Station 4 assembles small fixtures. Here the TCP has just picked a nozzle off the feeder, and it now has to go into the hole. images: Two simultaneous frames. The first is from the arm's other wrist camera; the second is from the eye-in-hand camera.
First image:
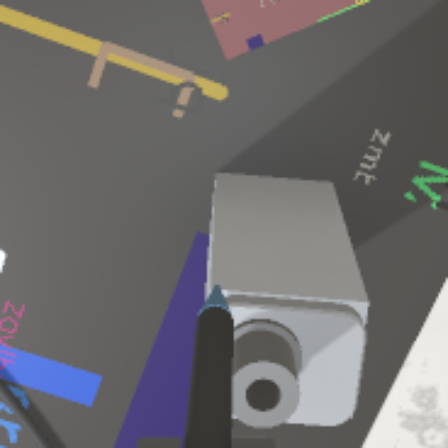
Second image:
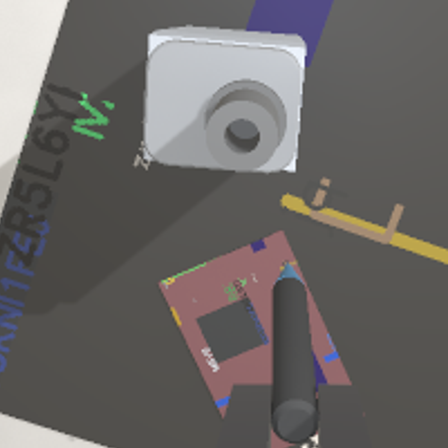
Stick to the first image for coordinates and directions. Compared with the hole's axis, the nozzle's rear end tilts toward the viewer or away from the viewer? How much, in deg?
1.8° away
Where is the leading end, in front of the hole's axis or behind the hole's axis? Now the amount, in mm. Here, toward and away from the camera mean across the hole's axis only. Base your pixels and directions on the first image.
31 mm in front
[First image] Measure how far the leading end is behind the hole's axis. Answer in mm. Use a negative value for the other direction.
-31
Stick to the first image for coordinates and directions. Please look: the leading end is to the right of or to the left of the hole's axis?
left
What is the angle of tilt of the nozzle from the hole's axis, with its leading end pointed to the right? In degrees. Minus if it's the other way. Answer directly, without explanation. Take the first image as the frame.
1.1
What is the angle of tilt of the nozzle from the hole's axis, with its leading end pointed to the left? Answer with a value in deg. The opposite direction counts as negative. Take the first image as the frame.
-1.1
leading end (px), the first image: [217, 287]
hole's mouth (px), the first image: [263, 395]
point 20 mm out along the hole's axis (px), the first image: [267, 440]
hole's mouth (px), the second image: [242, 136]
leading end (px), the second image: [287, 266]
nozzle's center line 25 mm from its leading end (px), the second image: [289, 305]
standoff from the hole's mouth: 7 mm
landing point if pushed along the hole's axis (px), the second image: [287, 255]
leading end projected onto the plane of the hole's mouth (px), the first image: [217, 275]
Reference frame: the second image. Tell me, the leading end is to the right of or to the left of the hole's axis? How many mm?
14 mm right
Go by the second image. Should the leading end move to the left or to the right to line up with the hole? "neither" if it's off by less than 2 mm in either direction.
left
